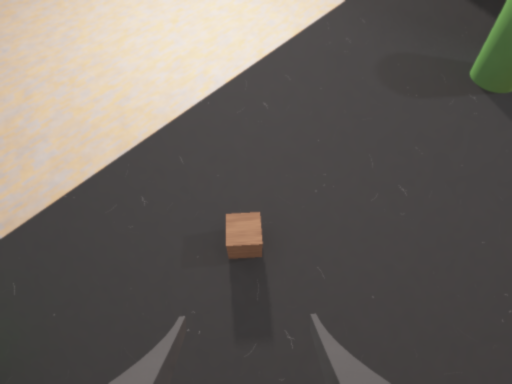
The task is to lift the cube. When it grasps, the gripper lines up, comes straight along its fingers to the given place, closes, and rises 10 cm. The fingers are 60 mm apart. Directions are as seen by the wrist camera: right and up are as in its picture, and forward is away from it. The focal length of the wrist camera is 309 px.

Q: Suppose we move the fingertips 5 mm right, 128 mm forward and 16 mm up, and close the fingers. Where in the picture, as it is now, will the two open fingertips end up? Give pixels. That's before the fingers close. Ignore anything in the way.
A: [223, 244] and [290, 243]

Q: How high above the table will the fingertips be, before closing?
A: 12 mm

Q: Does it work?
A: Yes
